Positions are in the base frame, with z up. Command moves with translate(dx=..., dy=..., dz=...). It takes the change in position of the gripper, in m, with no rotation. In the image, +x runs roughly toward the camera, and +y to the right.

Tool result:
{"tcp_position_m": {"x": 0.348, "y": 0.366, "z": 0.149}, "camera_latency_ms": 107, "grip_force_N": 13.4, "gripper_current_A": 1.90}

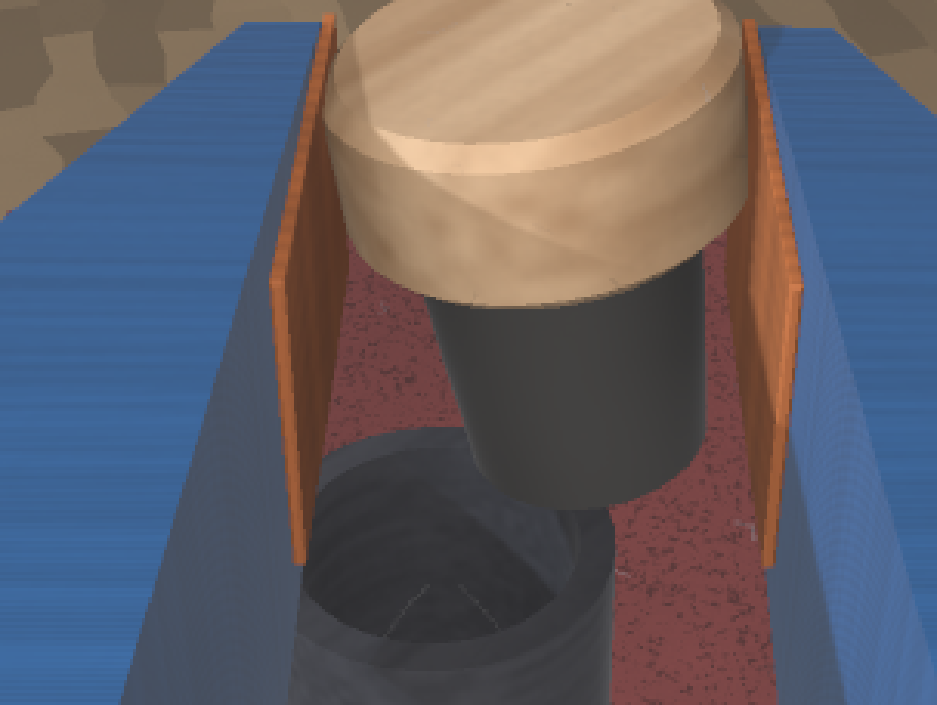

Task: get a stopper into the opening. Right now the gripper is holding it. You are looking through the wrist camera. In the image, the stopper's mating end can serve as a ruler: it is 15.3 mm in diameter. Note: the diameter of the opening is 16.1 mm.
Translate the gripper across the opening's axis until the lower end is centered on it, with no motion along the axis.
translate(dx=0.004, dy=-0.009, dz=0.000)
